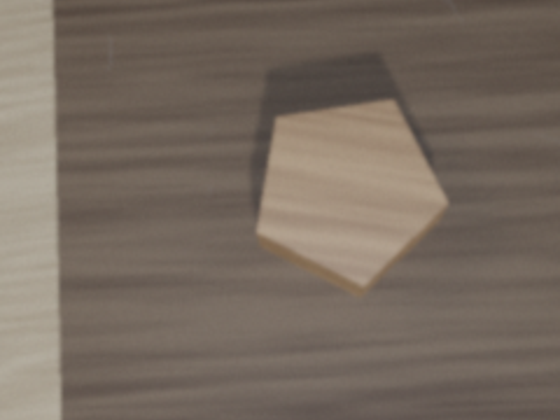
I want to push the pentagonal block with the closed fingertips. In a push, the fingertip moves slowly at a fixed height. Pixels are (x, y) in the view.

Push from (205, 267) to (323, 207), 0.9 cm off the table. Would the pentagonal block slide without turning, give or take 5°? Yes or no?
Yes
